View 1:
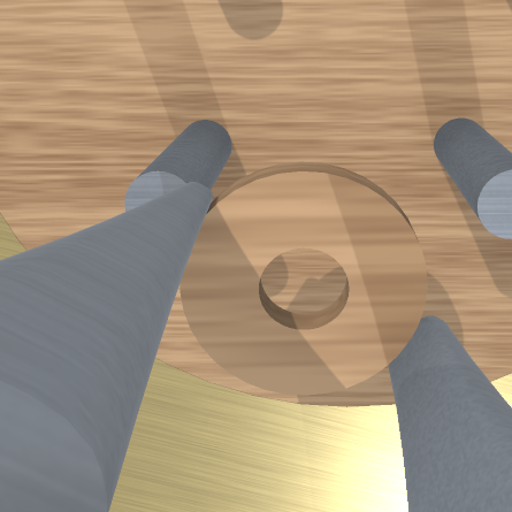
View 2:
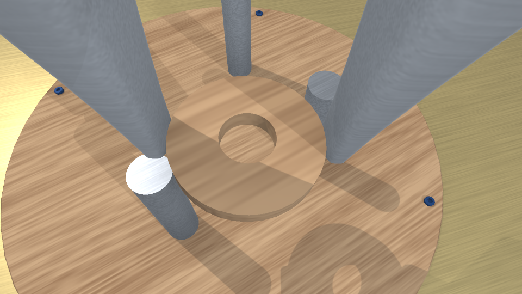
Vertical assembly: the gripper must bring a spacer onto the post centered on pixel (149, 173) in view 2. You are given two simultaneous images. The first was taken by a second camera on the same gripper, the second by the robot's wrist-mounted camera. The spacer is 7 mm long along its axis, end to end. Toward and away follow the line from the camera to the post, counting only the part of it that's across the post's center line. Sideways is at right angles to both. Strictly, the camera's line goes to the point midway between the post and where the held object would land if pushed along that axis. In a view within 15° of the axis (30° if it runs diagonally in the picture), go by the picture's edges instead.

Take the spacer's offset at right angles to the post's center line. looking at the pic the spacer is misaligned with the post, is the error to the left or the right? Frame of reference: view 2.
to the right

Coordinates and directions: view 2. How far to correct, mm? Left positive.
32.1 mm

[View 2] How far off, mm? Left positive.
-32.1 mm

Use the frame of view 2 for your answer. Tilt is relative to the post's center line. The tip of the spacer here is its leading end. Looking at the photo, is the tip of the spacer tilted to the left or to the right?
To the left.

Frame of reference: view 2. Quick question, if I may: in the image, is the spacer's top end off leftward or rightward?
It is off 2° rightward.

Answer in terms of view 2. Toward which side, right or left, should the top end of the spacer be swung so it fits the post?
left

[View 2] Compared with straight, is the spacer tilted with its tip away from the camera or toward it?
It's tilted with its tip away from the camera.

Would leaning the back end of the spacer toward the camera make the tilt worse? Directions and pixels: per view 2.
Yes

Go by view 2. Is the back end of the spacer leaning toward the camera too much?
Yes
